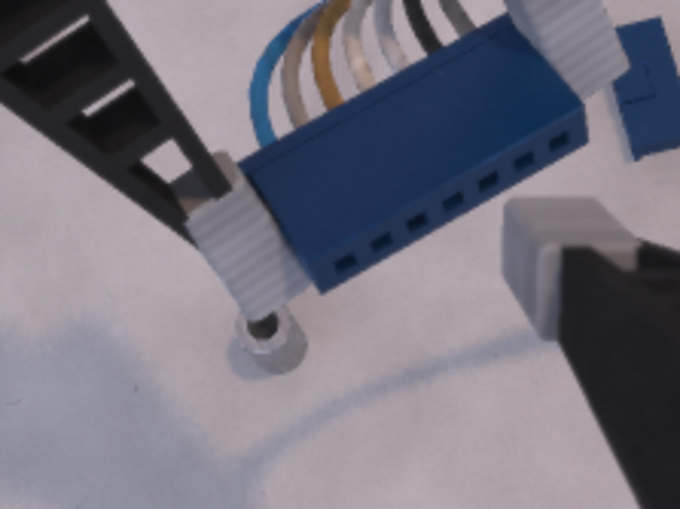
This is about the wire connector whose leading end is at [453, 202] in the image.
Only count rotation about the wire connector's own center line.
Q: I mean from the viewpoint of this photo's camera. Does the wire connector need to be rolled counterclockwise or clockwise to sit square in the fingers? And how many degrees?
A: counterclockwise, 6.1°
